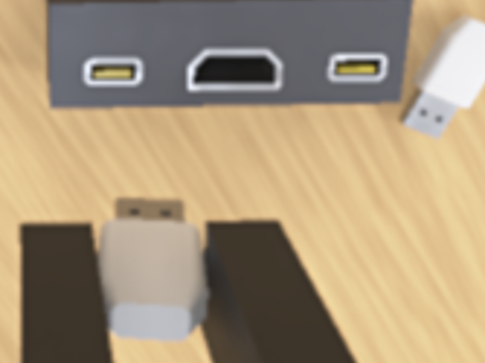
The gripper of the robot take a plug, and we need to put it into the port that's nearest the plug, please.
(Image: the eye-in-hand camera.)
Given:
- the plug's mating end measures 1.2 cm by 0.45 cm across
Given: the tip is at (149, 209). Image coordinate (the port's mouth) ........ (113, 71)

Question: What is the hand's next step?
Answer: Tilt the plug's tail end 7 degrees to the right and 2 degrees further from the camera, pivoting on its tip. Shift the plug 0.7 mm to the right and 3.2 mm further from the camera. Then guide it straight in.
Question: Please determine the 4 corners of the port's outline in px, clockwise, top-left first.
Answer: (89, 63), (137, 62), (136, 80), (89, 81)
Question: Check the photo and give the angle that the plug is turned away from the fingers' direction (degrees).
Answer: 7 degrees
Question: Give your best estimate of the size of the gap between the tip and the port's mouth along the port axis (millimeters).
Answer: 82.7 mm
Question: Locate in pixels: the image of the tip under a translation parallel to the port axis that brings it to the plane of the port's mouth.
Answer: (107, 61)
